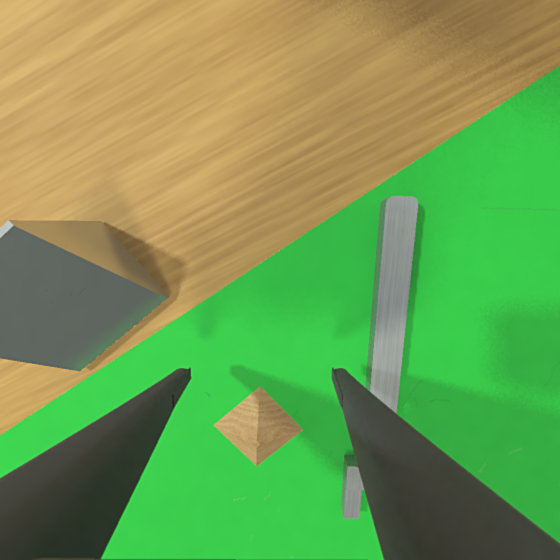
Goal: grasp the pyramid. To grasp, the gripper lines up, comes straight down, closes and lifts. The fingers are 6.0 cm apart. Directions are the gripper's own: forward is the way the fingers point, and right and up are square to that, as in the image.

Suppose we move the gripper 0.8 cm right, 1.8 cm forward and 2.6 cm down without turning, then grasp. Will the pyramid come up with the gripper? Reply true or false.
false

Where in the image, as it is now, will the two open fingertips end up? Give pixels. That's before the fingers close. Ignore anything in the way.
[219, 404] and [339, 404]

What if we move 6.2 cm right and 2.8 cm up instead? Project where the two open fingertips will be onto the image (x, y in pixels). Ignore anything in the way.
[338, 310] and [485, 310]

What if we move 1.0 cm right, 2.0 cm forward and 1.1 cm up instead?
[223, 331] and [347, 331]
